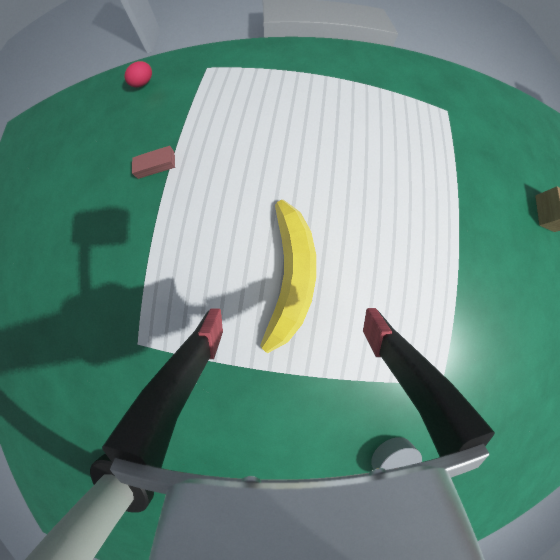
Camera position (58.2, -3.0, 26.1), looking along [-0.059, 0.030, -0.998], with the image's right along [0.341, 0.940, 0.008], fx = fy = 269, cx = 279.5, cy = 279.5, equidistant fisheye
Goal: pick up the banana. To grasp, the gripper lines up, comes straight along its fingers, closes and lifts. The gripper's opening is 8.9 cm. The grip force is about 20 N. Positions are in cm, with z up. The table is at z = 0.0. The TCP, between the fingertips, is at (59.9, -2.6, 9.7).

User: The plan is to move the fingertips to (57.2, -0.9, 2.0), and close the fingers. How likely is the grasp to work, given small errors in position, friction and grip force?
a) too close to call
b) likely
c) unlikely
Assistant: a

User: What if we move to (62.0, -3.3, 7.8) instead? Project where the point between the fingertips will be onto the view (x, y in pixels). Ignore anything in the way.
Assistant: (293, 350)

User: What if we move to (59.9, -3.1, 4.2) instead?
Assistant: (284, 317)
